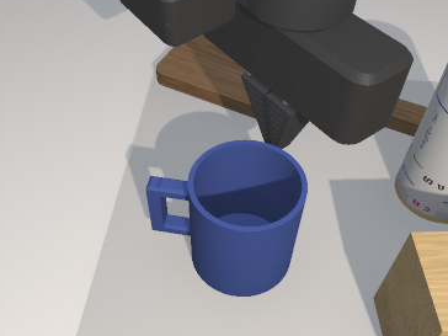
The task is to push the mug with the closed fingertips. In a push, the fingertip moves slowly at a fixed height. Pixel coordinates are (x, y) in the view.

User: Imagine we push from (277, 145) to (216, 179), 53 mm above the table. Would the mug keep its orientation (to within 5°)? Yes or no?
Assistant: No
